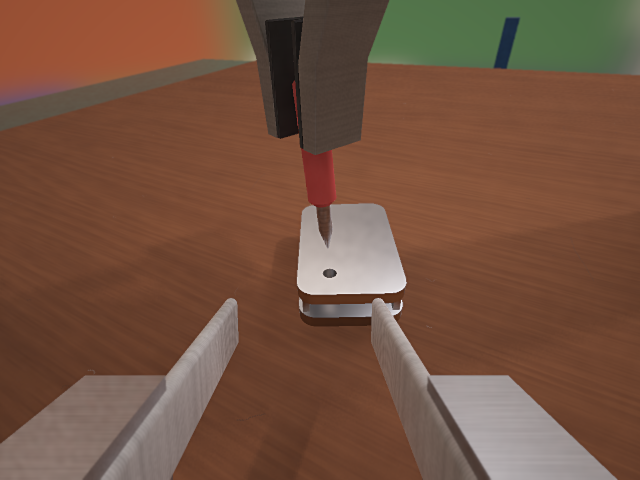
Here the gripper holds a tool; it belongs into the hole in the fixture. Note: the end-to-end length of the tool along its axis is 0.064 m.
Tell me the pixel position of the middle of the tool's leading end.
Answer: (327, 247)
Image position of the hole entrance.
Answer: (329, 273)
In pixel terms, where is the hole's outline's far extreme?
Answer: (329, 268)
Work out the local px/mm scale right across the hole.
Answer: 2.3
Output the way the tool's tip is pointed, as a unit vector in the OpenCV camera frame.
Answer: [0.12, 0.86, 0.49]
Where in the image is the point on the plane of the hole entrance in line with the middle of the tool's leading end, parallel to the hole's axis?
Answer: (328, 273)
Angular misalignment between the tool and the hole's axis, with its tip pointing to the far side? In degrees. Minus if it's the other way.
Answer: -7
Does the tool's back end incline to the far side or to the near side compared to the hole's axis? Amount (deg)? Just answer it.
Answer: far side, 7°
